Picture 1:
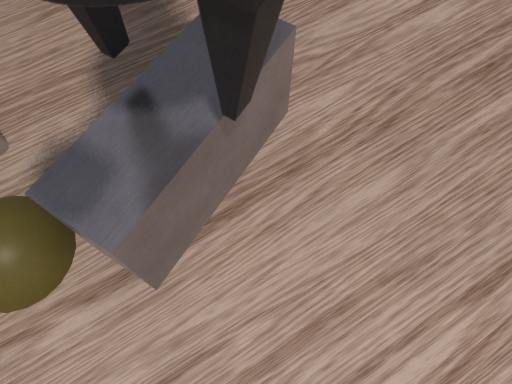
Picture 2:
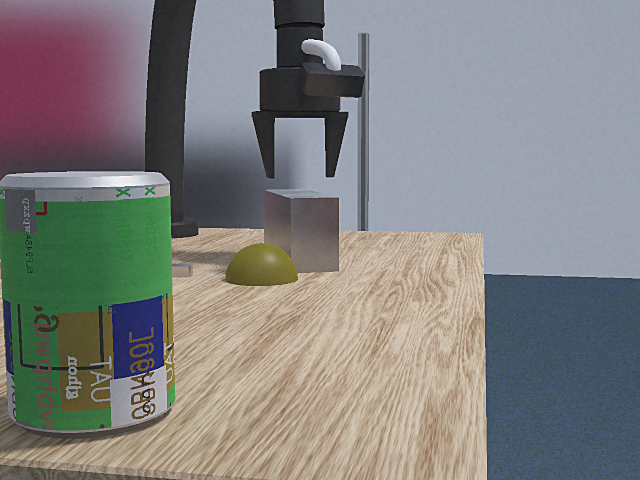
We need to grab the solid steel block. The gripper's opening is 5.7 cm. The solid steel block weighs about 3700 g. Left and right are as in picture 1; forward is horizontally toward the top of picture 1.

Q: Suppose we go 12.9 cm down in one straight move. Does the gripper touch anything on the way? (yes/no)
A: yes
